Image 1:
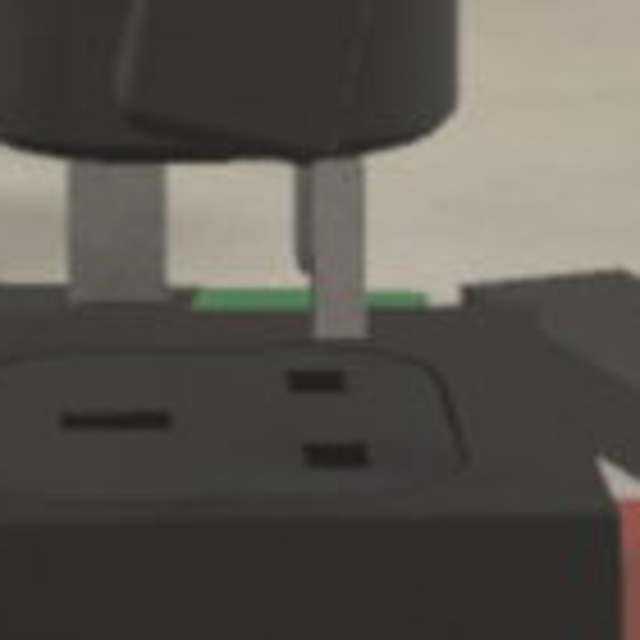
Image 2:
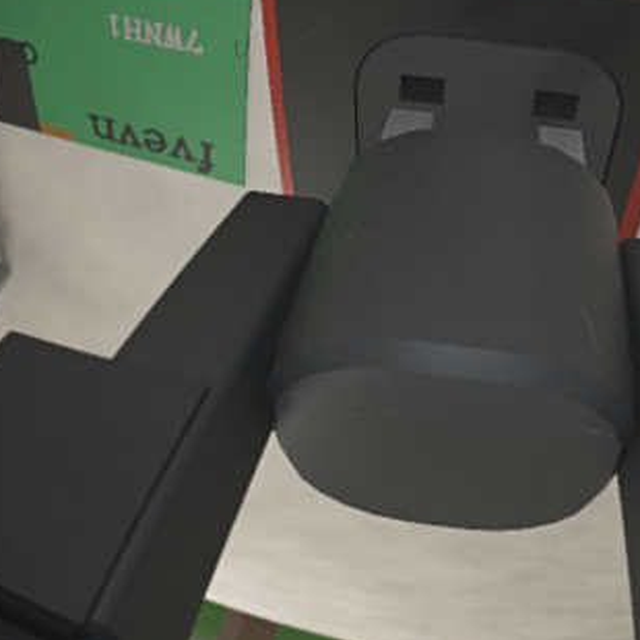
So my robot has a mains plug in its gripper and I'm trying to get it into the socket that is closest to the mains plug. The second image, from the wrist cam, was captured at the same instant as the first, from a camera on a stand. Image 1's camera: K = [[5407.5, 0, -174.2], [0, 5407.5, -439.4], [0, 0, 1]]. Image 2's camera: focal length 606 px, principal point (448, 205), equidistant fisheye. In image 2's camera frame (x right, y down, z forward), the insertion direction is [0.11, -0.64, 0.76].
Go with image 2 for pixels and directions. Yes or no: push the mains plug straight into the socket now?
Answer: Yes. It's lined up and straight, so guide it straight in.
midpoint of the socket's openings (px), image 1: (209, 419)
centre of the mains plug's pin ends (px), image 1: (210, 300)
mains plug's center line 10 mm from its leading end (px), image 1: (208, 179)
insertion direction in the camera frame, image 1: [0.02, 0.99, 0.11]
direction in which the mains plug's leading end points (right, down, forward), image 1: [0.02, 0.99, 0.11]
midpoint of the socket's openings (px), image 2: (483, 144)
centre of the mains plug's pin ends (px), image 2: (479, 178)
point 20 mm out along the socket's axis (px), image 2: (473, 222)
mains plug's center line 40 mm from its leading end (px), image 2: (452, 396)
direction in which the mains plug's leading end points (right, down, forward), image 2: [0.11, -0.64, 0.76]
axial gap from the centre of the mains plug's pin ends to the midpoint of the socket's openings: 10 mm
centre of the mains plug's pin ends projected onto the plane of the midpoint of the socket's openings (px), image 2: (483, 143)
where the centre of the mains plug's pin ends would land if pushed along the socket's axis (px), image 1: (212, 419)
